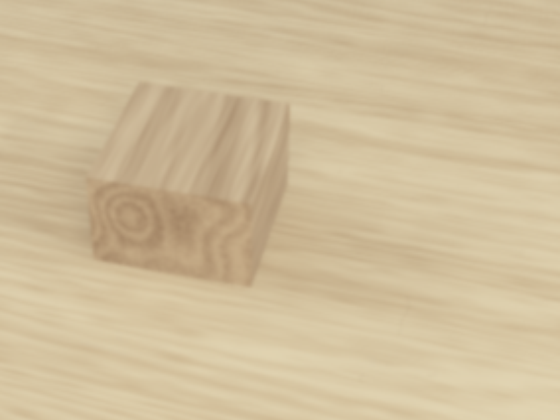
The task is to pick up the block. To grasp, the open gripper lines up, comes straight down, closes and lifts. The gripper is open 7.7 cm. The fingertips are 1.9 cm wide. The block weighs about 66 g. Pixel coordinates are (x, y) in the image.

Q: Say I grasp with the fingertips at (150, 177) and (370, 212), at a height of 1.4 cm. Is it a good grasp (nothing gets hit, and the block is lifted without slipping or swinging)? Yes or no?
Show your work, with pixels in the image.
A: Way in: a finger hits the block at (136, 143).
Answer: No
